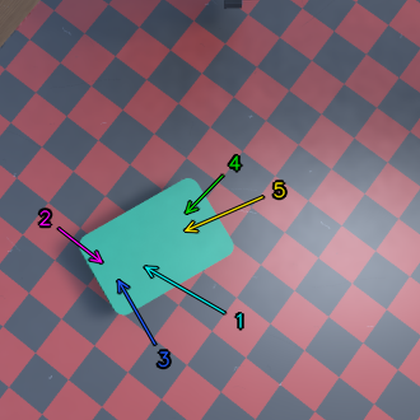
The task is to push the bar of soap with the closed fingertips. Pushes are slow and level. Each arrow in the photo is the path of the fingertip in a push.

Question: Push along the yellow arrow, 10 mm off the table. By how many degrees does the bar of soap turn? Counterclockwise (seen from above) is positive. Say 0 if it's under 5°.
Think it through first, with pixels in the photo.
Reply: The push goes from (262, 197) to (185, 230).
In the photo, it goes mostly left.
The center of mass is at (153, 246).
The push's line passes through the center of mass.
Pushing left, through the center of mass, slides it with almost no turn.
Answer: 0
